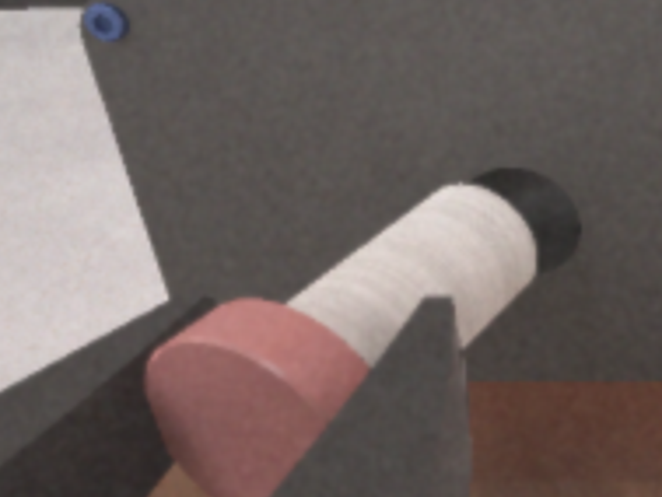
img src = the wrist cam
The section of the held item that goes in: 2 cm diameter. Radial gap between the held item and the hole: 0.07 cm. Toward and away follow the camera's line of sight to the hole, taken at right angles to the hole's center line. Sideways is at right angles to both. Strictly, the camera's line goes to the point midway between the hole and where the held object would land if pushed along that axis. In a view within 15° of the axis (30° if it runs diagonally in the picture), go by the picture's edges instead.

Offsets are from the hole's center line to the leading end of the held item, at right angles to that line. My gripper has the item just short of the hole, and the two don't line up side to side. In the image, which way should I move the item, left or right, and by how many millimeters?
Right, 4.0 mm
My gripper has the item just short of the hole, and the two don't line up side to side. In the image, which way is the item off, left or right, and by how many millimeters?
Left, 4.0 mm
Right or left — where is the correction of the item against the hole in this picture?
Right
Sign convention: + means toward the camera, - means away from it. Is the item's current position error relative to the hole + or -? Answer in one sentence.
The error is +.
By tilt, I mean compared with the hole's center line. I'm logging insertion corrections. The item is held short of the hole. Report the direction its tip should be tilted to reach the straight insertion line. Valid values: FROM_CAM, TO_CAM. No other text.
FROM_CAM
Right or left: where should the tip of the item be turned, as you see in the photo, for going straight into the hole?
left
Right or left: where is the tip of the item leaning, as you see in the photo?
right
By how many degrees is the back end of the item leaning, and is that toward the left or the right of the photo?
14°, toward the left.
